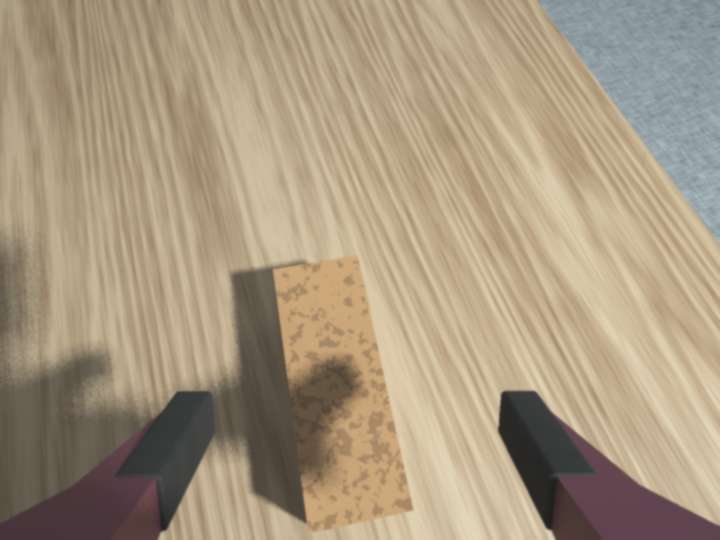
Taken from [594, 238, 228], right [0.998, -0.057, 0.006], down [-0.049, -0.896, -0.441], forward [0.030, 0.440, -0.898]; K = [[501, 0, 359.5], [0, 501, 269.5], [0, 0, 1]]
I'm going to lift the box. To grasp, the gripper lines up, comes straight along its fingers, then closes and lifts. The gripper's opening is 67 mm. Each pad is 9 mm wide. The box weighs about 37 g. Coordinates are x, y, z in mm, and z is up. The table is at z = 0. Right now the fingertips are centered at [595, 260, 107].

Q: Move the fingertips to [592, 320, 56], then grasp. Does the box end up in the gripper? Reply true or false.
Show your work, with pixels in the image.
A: Open fingertips: [251, 275] and [427, 275]
Their height above the table: 56 mm
Way in: clear.
Between the pads: nothing. They close 14 mm short of it.
Answer: false
